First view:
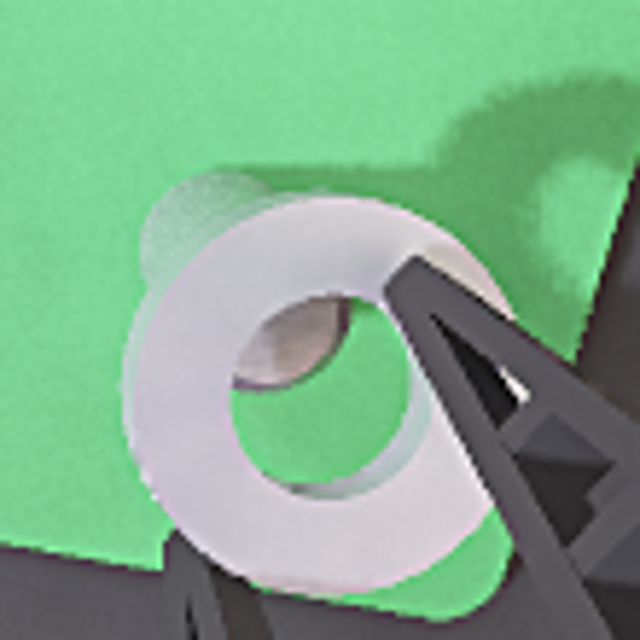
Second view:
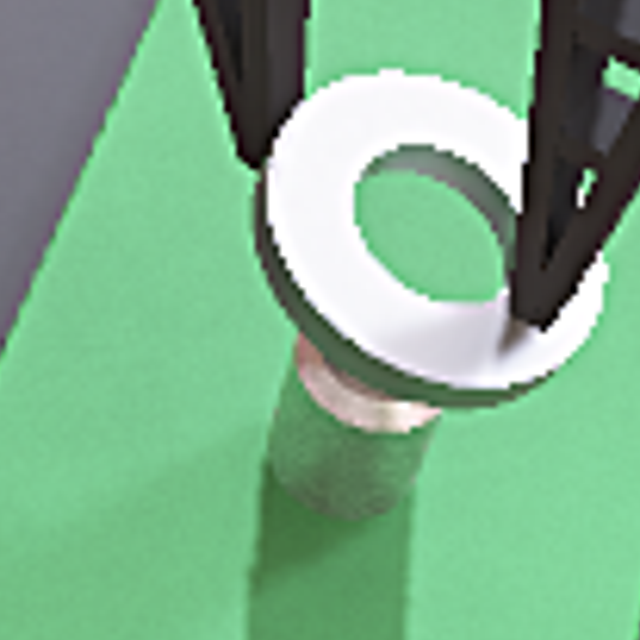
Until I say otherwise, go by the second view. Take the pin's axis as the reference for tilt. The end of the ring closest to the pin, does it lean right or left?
It leans left.
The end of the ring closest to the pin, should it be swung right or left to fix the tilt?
It should be swung right.
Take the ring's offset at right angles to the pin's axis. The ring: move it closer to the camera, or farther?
Closer
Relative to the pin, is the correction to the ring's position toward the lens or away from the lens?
Toward the lens
